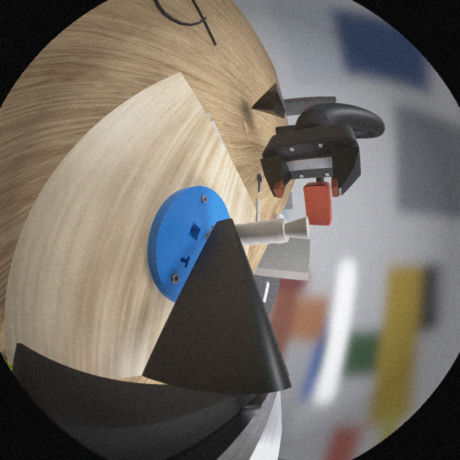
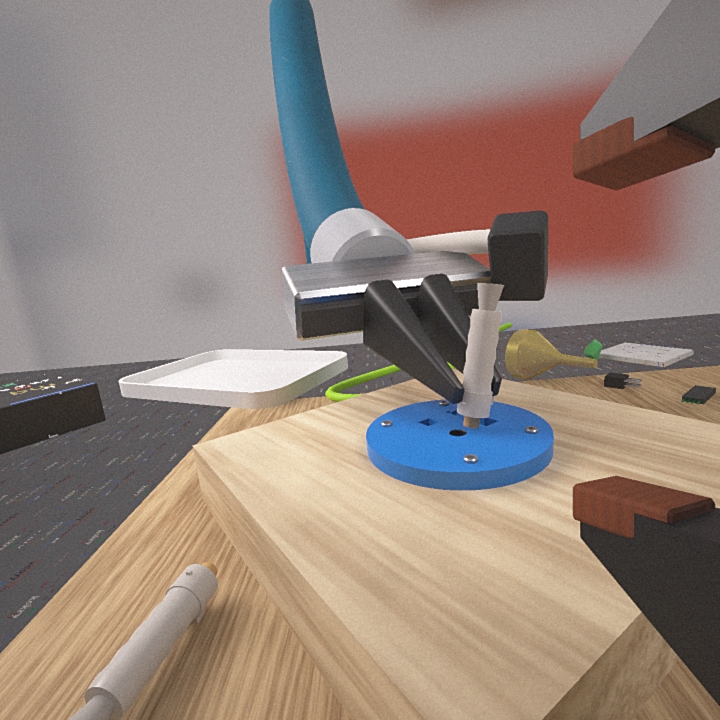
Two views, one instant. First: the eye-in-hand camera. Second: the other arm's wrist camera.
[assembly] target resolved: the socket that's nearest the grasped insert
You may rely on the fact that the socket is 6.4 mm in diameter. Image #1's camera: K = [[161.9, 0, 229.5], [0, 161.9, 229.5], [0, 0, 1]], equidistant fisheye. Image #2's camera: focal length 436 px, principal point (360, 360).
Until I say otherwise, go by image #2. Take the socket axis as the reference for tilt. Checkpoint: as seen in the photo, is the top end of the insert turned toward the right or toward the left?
right

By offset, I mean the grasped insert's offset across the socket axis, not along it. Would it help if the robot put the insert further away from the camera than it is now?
No

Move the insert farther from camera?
No

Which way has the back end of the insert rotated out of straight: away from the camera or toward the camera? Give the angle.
Away from the camera, 6°

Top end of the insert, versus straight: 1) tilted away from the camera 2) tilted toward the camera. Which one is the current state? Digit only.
1

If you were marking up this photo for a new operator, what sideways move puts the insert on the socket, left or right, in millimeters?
Left, 5 mm
